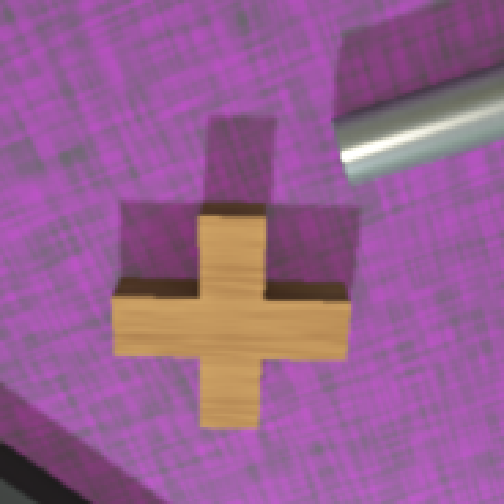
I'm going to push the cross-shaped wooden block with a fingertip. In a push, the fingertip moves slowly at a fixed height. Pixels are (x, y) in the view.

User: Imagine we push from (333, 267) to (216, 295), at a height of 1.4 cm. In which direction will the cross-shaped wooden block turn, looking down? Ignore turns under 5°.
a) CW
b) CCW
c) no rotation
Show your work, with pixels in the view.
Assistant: In the view, it goes mostly left.
The center of mass is at (231, 318).
The push's line passes above the center of mass.
Pushing left, above the center of mass, turns it counterclockwise.
Answer: b
